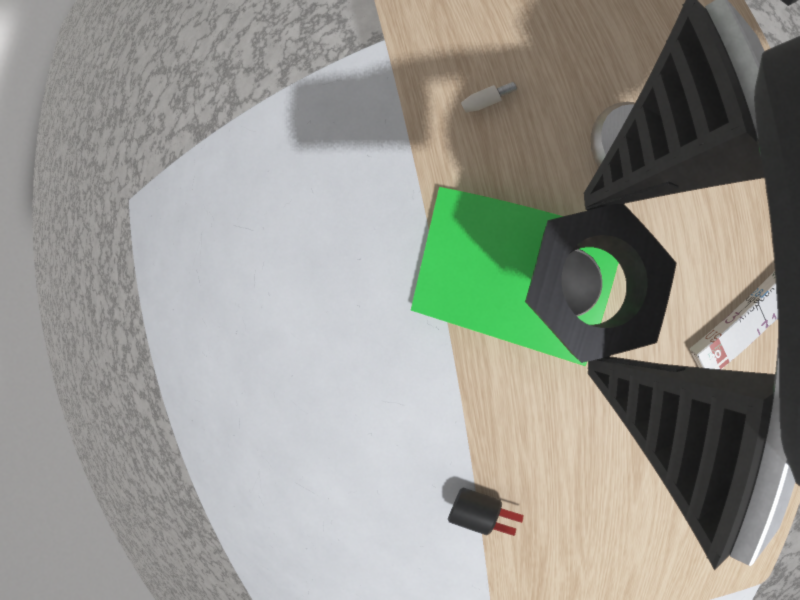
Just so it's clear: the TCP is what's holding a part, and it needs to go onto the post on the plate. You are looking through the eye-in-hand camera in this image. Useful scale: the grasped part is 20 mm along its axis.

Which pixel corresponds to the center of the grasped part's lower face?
[590, 285]
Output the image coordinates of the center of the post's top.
[569, 283]
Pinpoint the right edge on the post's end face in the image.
[600, 285]
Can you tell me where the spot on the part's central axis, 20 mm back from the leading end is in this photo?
[605, 281]
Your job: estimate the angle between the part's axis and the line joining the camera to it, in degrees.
12.1°
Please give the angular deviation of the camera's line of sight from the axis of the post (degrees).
6.2°
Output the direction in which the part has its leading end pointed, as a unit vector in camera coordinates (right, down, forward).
[0.32, 0.00, 0.95]
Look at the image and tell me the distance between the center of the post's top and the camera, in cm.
12.3 cm
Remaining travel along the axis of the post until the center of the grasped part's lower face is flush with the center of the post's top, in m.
Hard to tell from nearly end-on: probably 0.0010 to 0.0150 m. A look from the side would settle it.
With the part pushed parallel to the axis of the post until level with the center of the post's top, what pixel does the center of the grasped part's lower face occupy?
[588, 284]
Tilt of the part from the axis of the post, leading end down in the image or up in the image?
Down
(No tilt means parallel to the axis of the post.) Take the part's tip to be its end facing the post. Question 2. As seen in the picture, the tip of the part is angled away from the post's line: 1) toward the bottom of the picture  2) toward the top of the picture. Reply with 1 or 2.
1
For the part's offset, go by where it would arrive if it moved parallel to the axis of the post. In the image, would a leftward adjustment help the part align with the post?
Yes
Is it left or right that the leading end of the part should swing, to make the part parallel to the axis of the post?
Right
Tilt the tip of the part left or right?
Right
